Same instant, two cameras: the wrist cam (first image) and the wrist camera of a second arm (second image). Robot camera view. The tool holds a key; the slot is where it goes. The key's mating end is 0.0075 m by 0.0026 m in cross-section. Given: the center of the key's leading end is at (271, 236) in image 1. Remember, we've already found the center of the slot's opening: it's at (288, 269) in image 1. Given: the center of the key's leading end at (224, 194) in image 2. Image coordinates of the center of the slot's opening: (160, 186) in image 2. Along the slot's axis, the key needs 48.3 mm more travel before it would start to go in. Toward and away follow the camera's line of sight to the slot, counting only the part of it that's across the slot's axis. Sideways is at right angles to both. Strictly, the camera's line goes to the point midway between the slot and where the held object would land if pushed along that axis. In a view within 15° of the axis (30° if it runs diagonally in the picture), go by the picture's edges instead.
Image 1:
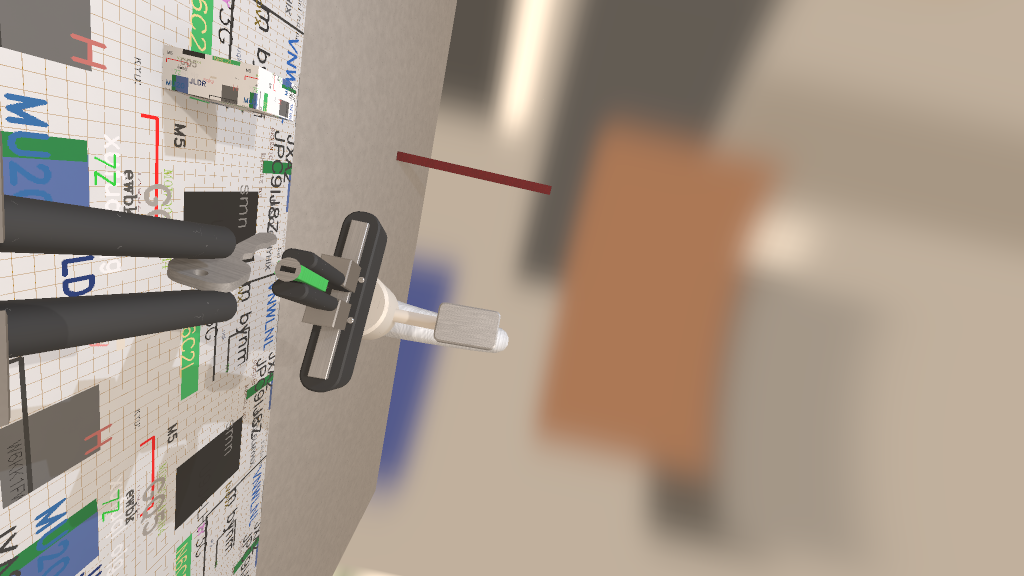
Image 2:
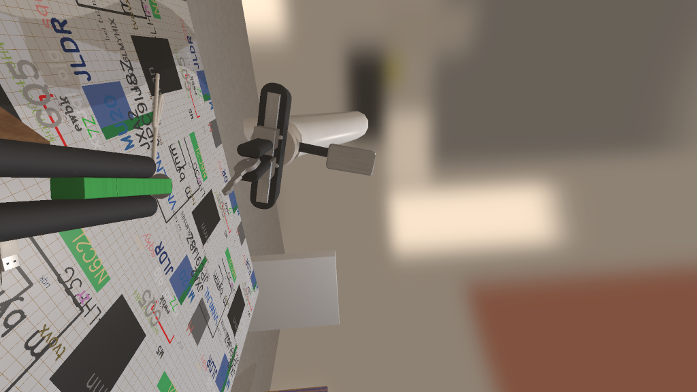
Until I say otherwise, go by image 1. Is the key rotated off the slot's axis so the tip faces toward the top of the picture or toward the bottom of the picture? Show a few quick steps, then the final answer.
Tip at (271, 236)
50 mm back along its center line: (194, 280)
If it were straight, that would be at (197, 188)
The difference has a component of 83.7 px toward the bottom of the picture
At about 3.37 px/mm, that's 83.7 / 3.37 = 24.8 mm
Its rear end leans asin(24.8 / 50) = 30° that way, so its tip points toward the top of the picture
Answer: up
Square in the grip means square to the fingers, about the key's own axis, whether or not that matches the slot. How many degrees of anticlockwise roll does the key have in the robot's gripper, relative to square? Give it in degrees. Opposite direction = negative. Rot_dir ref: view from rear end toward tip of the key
-22
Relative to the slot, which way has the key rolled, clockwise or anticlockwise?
clockwise
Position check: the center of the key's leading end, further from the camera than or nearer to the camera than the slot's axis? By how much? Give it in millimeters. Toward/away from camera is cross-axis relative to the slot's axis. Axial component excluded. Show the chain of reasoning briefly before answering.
Image 1: tip at (271, 236), slot at (288, 269)
Image 2: tip at (224, 194), slot at (160, 186)
Let g be the gap along the axis, d the offset away from image 1's camera, and s the offset downward in image 1
s ≈ -9.9 mm
In image 1 it looks 12.5 mm out along the axis: 0.42 g + 0.91 d + 0.04 s = 12.5
In image 2 it looks 37.7 mm out along the axis: 0.6 g - 0.76 d - 0.25 s = 37.7
Solving: g = 48.4 mm, d = -8.2 mm
Answer: nearer, 8.2 mm
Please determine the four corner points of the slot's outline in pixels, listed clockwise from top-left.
(281, 265), (296, 268), (294, 273), (279, 270)
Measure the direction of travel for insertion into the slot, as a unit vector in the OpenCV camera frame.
[-0.13, 0.19, 0.97]
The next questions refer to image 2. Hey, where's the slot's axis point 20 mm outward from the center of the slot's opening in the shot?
(184, 185)
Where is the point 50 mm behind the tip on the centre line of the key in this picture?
(251, 160)
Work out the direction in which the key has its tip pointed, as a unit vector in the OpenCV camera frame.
[-0.08, 0.57, -0.82]
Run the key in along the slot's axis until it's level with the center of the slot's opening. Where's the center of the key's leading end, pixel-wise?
(180, 198)
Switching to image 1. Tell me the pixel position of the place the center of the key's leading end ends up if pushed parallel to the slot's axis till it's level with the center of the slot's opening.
(312, 262)
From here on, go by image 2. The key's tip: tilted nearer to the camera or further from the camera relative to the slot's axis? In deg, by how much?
further, 6°
